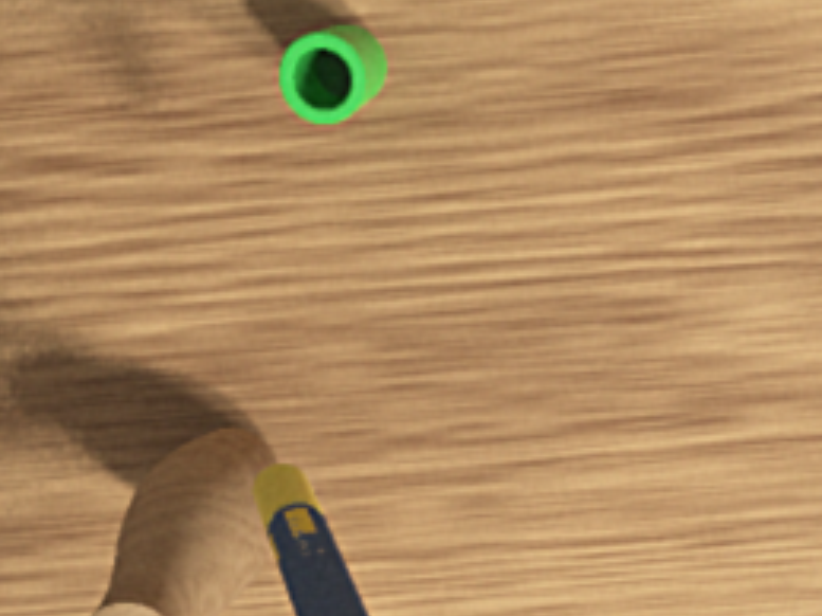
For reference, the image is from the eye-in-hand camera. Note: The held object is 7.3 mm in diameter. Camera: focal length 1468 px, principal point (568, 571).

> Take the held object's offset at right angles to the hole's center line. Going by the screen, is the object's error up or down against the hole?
The error is down on the screen.
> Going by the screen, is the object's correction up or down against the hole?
The correction is up on the screen.
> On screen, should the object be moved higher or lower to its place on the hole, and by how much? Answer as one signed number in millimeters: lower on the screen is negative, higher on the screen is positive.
+44.2 mm
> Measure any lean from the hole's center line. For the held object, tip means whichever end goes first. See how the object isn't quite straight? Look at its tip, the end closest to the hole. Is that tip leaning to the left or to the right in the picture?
Left
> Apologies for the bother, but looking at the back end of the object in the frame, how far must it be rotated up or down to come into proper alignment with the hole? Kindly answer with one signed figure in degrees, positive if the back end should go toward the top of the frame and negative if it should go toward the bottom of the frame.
+4°
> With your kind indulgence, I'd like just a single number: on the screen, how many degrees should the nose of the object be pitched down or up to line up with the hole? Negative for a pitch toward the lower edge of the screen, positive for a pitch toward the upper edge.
-4°
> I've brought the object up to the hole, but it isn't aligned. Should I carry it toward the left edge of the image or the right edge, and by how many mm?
The left edge, 3.6 mm
